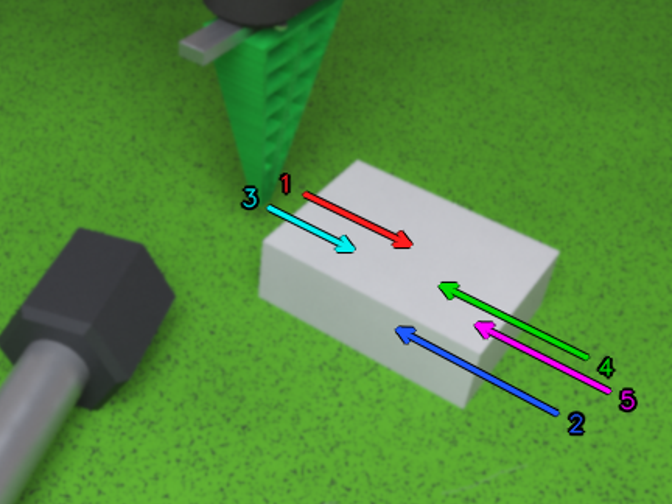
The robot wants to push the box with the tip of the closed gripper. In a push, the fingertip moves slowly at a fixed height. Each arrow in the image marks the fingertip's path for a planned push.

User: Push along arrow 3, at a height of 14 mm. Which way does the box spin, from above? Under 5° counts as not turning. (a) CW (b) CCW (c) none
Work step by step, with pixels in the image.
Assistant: The push goes from (269, 207) to (351, 249).
In the image, it goes mostly right.
The center of mass is at (406, 274).
The push's line passes through the center of mass.
Pushing right, through the center of mass, slides it with almost no turn.
Answer: c
